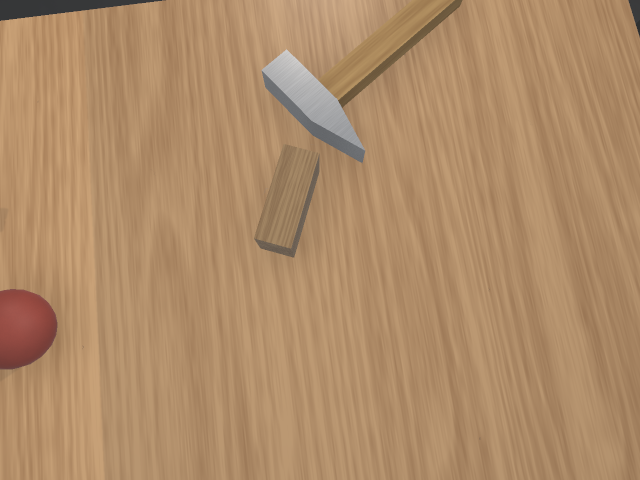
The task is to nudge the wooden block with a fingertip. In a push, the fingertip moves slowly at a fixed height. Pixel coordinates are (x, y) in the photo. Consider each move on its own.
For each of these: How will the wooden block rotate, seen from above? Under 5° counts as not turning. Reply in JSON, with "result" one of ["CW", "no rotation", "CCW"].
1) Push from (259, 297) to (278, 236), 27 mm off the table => {"result": "no rotation"}
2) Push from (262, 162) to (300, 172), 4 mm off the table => {"result": "CW"}
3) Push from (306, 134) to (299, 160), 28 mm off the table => {"result": "no rotation"}
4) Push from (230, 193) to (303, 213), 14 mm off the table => {"result": "CCW"}
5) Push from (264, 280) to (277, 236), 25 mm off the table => {"result": "no rotation"}
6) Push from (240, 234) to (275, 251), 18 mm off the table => {"result": "CCW"}
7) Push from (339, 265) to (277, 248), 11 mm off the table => {"result": "CW"}
